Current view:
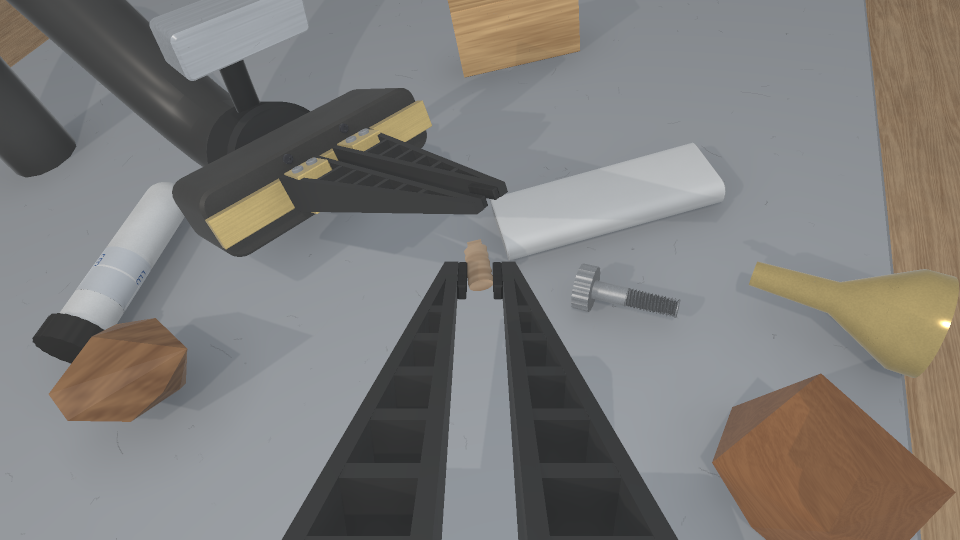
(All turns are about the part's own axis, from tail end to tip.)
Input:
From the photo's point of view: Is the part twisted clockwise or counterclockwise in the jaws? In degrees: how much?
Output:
counterclockwise, 12.6°

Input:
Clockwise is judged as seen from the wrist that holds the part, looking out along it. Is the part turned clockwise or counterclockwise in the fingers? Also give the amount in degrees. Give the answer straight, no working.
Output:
counterclockwise, 12.6°

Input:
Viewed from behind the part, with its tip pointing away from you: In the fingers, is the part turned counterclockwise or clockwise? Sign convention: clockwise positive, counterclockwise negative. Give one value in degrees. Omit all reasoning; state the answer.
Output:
-12.6

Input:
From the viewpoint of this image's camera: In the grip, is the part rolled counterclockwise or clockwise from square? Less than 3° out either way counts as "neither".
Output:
counterclockwise

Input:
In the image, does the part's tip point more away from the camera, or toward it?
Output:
away
